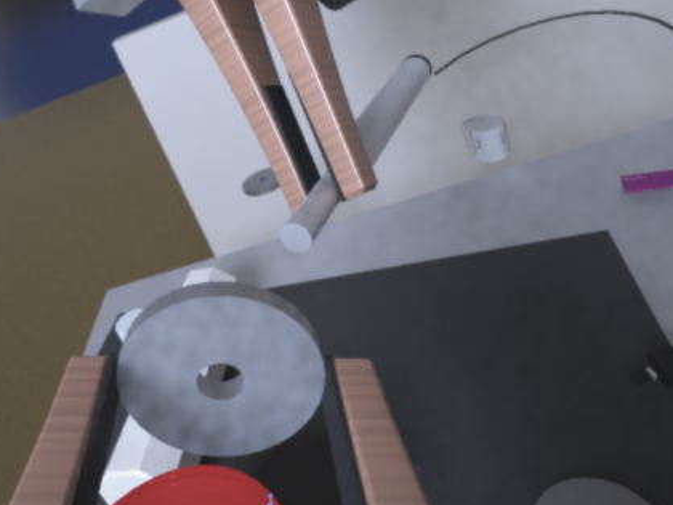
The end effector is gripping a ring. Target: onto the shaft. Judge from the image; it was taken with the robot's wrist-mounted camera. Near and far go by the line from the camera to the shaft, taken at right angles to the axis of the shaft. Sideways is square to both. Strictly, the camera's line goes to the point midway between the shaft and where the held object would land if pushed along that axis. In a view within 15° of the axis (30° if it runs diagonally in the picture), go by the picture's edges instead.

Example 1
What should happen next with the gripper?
Tilt the ring's tail end 22° to the left and 14° away from the viewer, pivoting on its leading end. Move the ring 2.1 mm to the left. Then push it straight on.
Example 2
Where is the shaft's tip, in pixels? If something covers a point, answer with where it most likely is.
(295, 237)
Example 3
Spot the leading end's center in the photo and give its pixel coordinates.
(220, 364)
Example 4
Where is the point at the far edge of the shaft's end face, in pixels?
(288, 248)
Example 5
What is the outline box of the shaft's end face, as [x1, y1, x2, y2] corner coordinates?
[280, 223, 311, 252]
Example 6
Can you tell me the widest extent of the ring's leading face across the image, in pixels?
200
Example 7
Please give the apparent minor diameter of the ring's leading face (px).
156
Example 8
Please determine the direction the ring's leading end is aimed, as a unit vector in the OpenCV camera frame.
[0.01, -0.42, 0.91]
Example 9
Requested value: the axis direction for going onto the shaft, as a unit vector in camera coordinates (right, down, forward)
[0.45, -0.41, 0.79]
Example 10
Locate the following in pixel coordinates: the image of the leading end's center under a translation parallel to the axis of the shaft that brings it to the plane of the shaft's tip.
(304, 242)
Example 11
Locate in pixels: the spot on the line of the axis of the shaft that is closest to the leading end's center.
(210, 357)
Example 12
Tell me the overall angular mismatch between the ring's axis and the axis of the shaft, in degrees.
26
